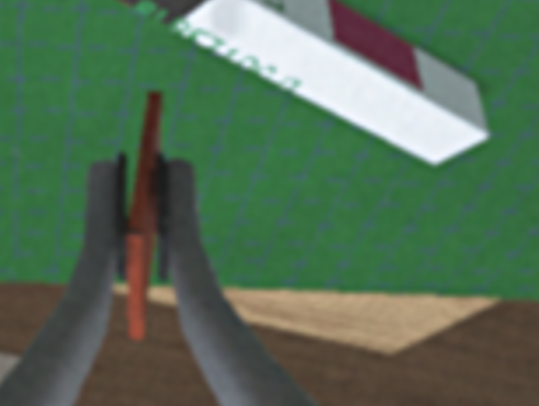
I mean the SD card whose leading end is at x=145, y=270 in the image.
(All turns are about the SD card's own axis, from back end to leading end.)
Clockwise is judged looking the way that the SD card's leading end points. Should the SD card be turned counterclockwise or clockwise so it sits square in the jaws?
Counterclockwise
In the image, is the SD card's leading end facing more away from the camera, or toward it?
Away
